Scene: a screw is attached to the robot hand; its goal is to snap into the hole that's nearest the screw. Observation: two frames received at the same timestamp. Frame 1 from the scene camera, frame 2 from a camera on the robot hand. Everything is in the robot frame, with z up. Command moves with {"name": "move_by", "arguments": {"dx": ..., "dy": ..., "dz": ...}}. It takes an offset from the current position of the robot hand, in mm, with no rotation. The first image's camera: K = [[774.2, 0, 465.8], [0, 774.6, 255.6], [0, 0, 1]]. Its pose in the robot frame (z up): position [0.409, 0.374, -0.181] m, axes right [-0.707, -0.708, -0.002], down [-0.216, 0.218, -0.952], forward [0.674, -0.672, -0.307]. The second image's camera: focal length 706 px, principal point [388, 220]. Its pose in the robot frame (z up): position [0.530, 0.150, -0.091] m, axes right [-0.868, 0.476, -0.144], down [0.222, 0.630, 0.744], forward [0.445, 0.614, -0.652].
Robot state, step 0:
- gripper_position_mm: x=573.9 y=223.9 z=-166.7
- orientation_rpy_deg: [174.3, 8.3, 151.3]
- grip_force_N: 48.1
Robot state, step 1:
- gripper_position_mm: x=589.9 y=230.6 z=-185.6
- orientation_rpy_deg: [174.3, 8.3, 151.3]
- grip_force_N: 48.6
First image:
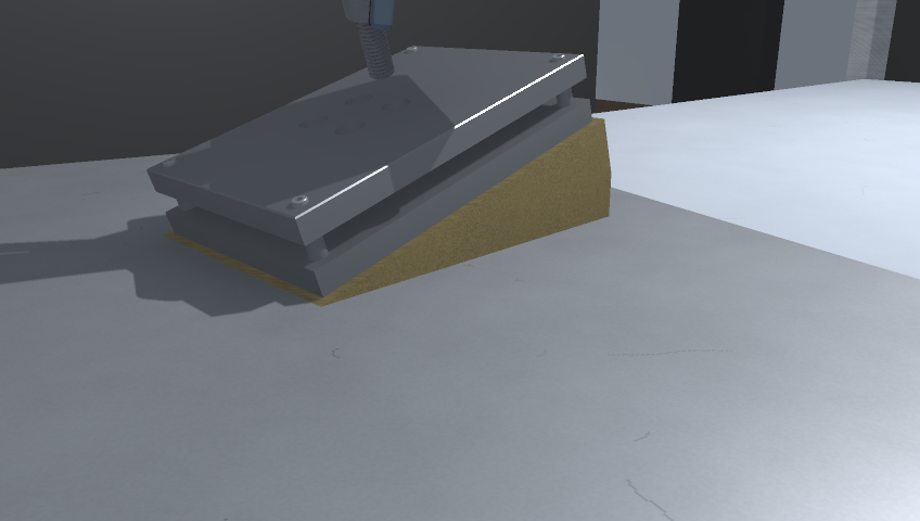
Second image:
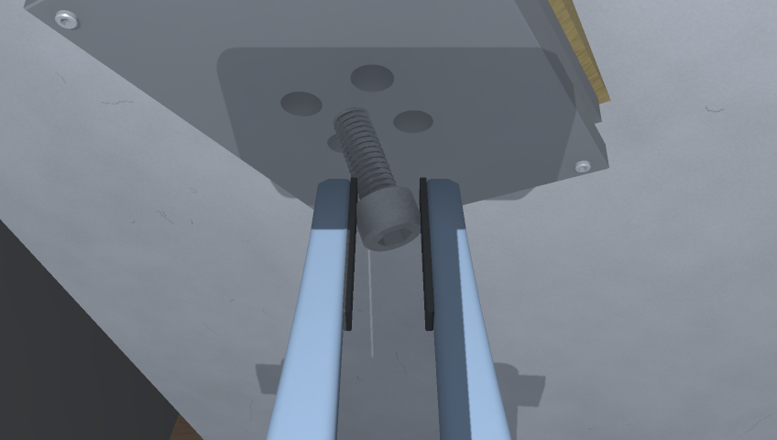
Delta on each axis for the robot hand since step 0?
x=16.0 y=6.7 z=-18.9
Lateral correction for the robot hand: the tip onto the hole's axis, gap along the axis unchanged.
{"name": "move_by", "arguments": {"dx": -4.4, "dy": 1.2, "dz": -0.4}}
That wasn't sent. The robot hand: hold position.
{"name": "move_by", "arguments": {"dx": 0.0, "dy": 0.0, "dz": 0.0}}
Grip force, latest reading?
48.6 N
